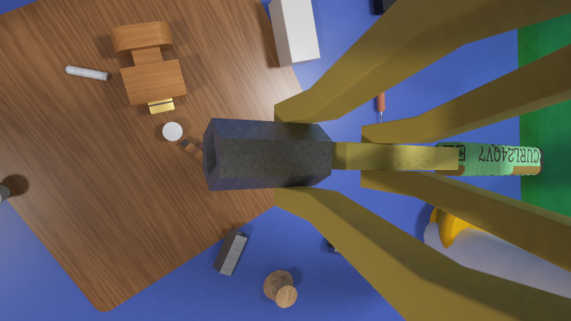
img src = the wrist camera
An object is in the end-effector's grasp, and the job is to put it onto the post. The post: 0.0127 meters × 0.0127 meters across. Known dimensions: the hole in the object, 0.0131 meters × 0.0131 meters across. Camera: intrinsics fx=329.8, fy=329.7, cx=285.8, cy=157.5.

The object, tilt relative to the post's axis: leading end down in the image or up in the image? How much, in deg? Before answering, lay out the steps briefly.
Leading end at [316, 155]
30 mm back along its center line: [254, 154]
If it were straight, that would be at [255, 153]
The difference has a component of 1.5 px down in the image
At about 2.48 px/mm, that's 1.5 / 2.48 = 0.6 mm
Its rear end leans asin(0.6 / 30) = 1° that way, so its leading end points up in the image
So: 1 degree up
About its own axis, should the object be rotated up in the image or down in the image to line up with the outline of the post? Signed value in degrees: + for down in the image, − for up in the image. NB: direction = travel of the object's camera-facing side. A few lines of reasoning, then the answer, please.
Across its leading end, its midline runs from [310, 131] to [322, 180]
Matched to the post, that would run from [316, 128] to [316, 182]
So it's rolled about 24° up in the image
So: 24
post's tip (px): [337, 155]
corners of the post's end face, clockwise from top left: [329, 142], [346, 141], [346, 170], [328, 169]
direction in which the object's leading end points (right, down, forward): [0.88, 0.00, 0.47]
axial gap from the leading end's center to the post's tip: 10.5 mm
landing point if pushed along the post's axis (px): [335, 155]
